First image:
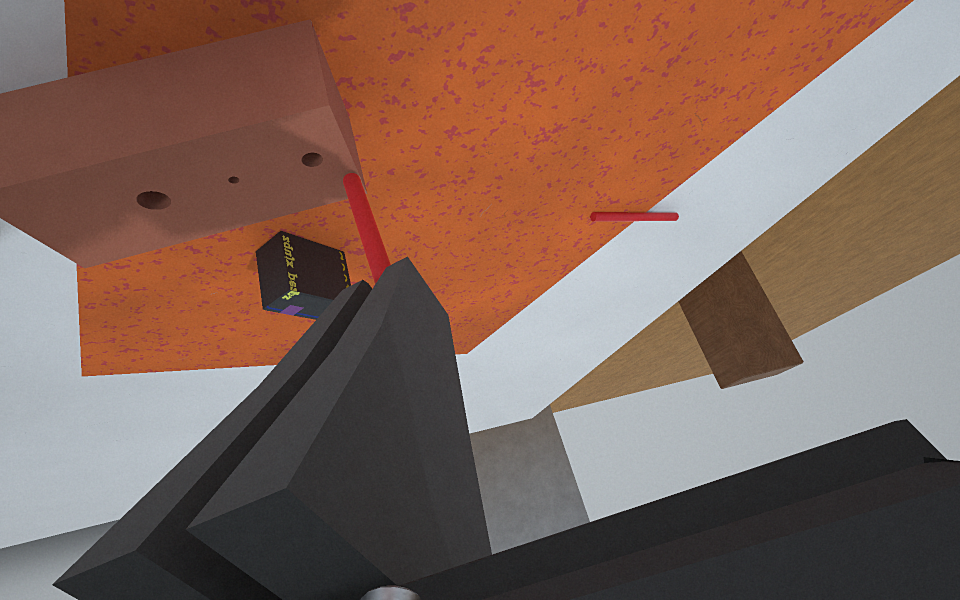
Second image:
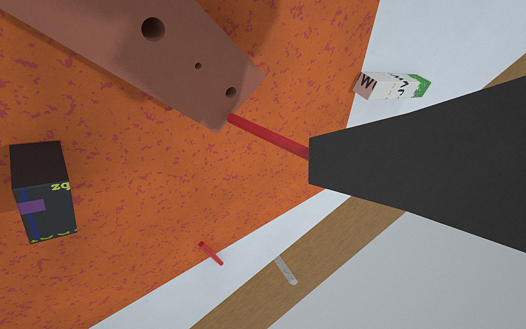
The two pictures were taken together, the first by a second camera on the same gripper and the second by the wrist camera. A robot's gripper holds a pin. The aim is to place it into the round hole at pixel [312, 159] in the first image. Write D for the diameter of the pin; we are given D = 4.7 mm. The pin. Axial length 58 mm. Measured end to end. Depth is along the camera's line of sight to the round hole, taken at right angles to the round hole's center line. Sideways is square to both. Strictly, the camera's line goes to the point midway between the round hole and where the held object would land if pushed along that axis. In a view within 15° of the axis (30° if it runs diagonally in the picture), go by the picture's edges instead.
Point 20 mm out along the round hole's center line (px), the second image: (255, 116)
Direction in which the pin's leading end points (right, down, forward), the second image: [-0.76, -0.41, 0.50]
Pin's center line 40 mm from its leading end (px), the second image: (303, 152)
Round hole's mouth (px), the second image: (231, 92)
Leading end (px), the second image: (230, 118)
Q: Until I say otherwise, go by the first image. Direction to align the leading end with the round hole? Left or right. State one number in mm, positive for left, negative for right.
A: 8.8
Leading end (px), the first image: (351, 180)
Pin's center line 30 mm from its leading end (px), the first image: (375, 250)
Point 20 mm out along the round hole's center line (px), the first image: (324, 223)
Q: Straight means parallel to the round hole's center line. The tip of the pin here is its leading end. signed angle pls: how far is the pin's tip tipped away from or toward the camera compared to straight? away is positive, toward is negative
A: +17°
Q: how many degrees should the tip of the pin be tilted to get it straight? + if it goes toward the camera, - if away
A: +17°
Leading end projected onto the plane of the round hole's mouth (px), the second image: (228, 115)
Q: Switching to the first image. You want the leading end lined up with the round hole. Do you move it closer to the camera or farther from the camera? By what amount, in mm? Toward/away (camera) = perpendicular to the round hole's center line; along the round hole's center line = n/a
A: Closer, 7.4 mm
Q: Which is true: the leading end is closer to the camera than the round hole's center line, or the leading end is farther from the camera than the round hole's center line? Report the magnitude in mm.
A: Farther, 7.4 mm
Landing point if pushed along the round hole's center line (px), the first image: (350, 173)
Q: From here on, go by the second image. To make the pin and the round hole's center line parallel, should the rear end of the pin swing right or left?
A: Left
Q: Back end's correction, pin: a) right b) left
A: b
